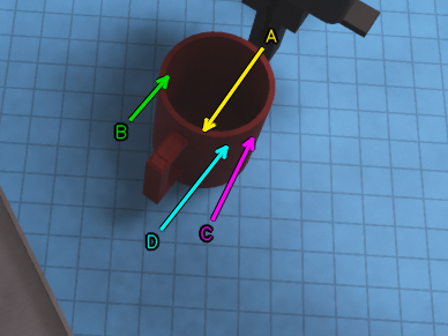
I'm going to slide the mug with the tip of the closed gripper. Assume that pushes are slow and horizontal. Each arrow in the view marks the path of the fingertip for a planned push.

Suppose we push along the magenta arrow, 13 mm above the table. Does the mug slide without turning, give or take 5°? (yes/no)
no
